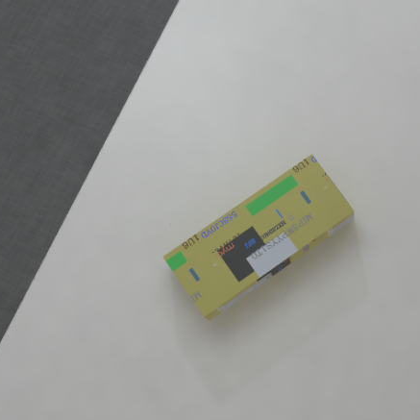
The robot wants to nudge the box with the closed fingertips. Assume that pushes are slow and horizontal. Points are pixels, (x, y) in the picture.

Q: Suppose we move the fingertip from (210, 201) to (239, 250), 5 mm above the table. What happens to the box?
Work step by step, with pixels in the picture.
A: In the picture, it goes mostly down.
The center of mass is at (260, 237).
The push's line passes left of the center of mass.
Pushing down, left of the center of mass, turns it counterclockwise.
Answer: It slides, and turns counterclockwise by about 25° (seen from above).
